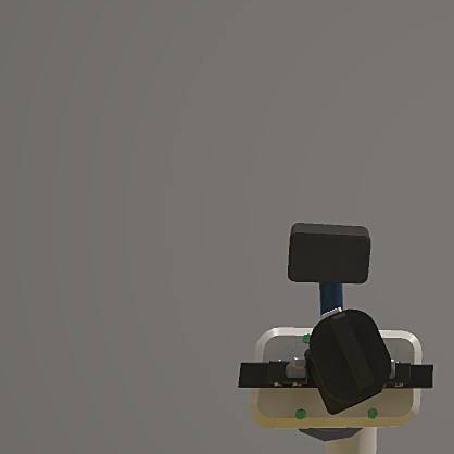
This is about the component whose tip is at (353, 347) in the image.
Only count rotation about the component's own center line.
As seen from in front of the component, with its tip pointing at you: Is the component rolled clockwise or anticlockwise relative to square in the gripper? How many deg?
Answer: Anticlockwise, 27°
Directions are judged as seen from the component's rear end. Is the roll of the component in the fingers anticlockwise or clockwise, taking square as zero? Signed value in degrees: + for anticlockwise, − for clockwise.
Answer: -27
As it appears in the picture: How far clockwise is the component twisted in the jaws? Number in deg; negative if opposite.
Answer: -27
